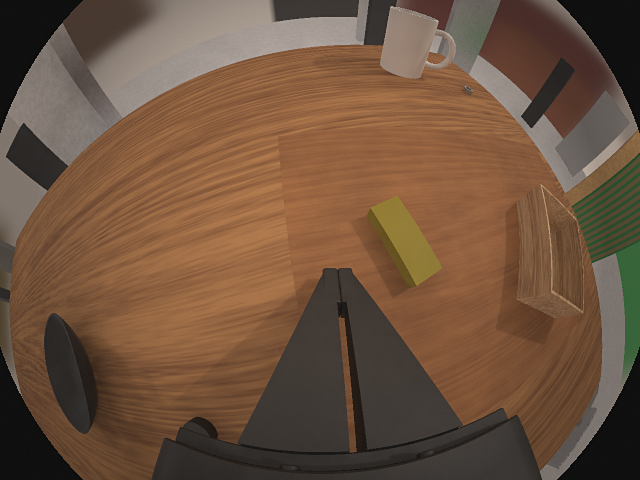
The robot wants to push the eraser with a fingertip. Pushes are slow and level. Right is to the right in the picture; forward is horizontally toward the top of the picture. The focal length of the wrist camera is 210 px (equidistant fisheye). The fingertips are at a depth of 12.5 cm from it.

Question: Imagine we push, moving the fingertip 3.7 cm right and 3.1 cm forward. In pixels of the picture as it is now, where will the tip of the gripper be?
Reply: (390, 229)

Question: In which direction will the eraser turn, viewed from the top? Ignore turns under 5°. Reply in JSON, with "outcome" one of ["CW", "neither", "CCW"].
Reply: {"outcome": "CW"}
